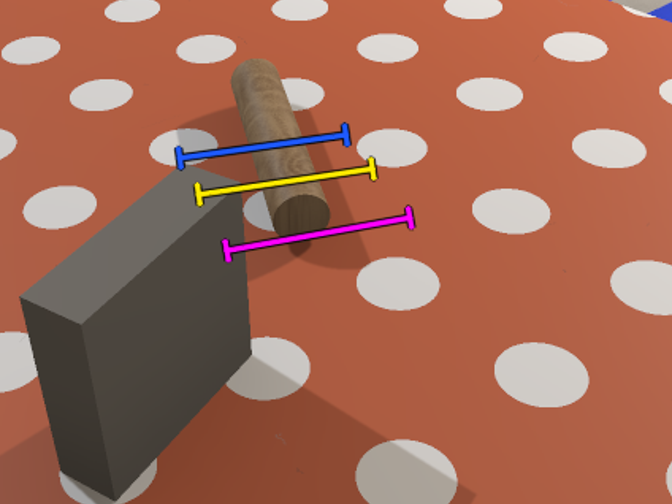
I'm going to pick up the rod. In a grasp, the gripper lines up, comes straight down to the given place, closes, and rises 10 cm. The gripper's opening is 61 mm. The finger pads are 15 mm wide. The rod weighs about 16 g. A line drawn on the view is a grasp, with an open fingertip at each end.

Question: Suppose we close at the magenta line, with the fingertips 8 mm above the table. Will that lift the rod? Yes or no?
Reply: No
